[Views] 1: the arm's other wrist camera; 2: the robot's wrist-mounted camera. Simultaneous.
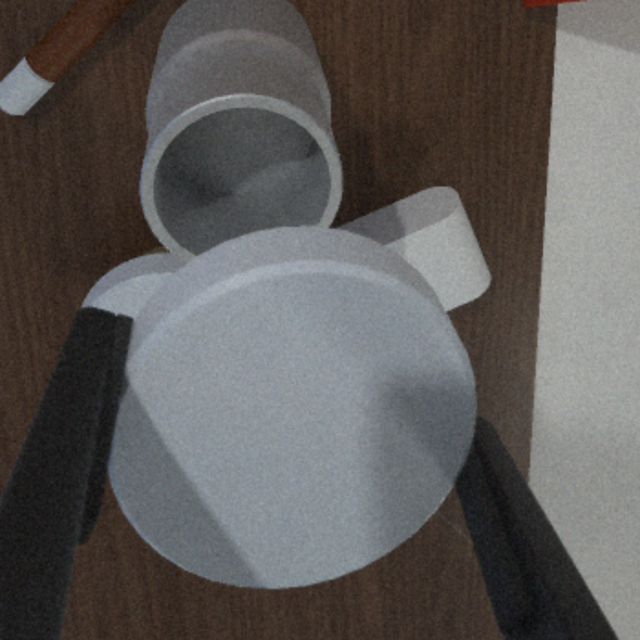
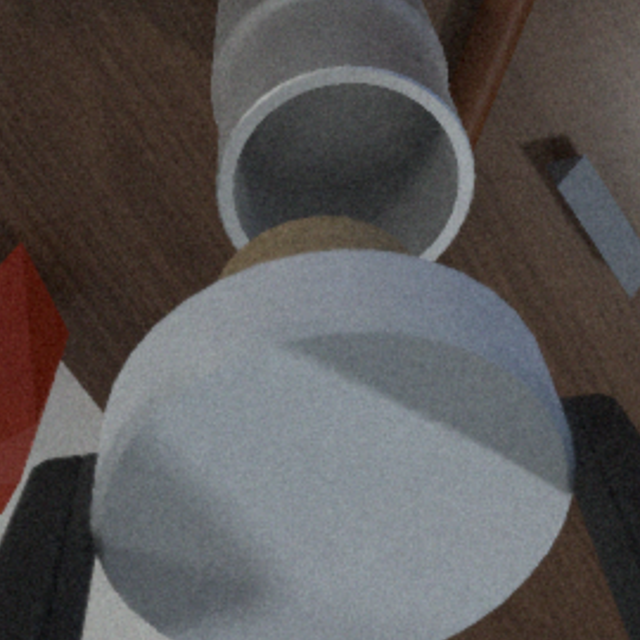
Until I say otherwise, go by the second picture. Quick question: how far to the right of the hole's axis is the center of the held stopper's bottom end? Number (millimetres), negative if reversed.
-5

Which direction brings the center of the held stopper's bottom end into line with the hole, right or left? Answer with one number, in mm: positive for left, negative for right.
-5

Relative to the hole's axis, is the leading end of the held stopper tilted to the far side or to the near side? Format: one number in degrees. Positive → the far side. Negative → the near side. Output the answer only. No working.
-5

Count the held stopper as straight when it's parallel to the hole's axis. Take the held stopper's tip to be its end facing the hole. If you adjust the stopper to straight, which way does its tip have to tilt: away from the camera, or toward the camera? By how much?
Away from the camera, 5 degrees

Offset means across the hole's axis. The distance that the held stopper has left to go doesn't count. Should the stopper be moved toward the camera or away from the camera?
away from the camera

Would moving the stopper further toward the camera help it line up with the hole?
No

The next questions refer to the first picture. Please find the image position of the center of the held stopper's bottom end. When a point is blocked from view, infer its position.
[277, 305]

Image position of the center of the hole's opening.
[243, 188]

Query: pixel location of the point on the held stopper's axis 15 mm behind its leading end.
[287, 365]

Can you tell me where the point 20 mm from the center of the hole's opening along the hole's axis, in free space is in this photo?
[246, 249]

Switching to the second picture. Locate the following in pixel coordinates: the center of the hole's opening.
[347, 186]

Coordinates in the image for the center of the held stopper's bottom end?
[319, 304]

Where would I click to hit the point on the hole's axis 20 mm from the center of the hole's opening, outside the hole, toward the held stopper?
[360, 265]

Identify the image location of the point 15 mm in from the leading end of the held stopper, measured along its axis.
[329, 402]

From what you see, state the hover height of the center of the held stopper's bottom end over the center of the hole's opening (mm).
30

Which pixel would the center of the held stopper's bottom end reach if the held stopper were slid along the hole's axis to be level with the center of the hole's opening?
[307, 179]

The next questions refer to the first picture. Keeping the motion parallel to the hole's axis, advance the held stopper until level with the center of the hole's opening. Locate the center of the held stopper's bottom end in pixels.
[267, 206]

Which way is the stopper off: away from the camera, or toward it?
away

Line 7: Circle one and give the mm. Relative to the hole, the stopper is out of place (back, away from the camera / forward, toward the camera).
Back, away from the camera, 4 mm

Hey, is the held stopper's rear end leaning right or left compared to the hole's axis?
right
